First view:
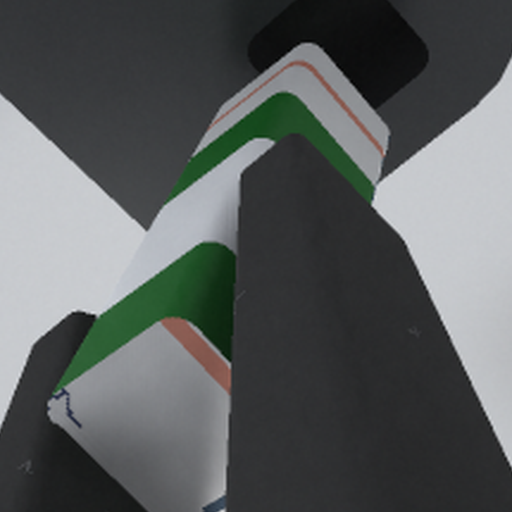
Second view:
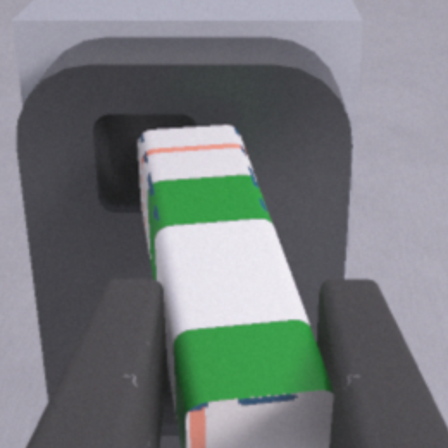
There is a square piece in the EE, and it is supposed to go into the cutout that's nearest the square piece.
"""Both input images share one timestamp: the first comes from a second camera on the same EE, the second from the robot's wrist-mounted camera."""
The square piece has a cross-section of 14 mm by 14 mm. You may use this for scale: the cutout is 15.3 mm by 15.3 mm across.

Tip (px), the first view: (302, 125)
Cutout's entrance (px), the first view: (338, 54)
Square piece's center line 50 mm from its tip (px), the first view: (188, 395)
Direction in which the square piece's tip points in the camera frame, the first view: [0.22, -0.48, 0.85]
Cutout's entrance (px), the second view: (147, 164)
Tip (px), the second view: (190, 173)
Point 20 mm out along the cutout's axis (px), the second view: (133, 218)
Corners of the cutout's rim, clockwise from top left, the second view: (91, 114), (198, 114), (200, 212), (99, 212)
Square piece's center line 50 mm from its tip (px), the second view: (253, 419)
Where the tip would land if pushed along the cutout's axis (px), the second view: (192, 156)
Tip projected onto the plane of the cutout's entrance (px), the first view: (299, 101)
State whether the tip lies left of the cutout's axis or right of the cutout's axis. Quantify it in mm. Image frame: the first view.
Left, 5.2 mm
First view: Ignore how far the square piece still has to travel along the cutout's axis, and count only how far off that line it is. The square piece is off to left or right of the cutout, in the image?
Left
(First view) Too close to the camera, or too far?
Too far.
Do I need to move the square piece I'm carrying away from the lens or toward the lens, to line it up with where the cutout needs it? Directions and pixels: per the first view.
I need to move it toward the lens.
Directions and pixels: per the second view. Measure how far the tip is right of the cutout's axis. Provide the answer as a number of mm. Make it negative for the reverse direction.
6.2
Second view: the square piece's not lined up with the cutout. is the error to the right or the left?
to the right
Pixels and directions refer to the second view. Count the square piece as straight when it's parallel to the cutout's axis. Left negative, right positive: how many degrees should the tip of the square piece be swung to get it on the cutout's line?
11°
